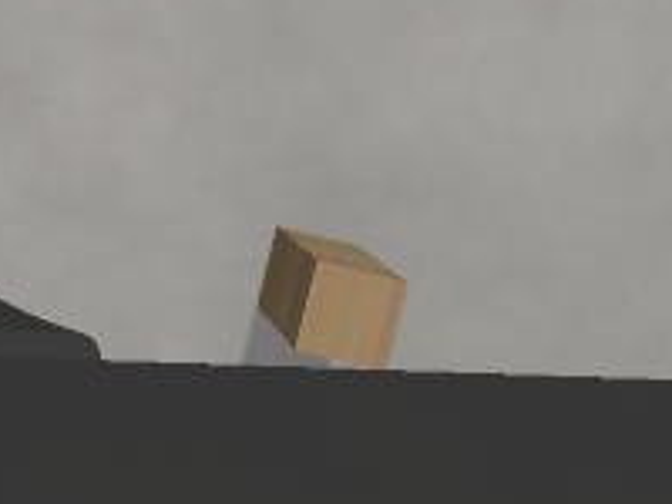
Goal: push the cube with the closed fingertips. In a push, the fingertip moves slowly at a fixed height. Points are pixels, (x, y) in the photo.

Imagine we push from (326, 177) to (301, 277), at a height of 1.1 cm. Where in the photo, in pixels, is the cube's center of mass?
(328, 295)

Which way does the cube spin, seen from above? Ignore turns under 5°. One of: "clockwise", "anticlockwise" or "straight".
anticlockwise
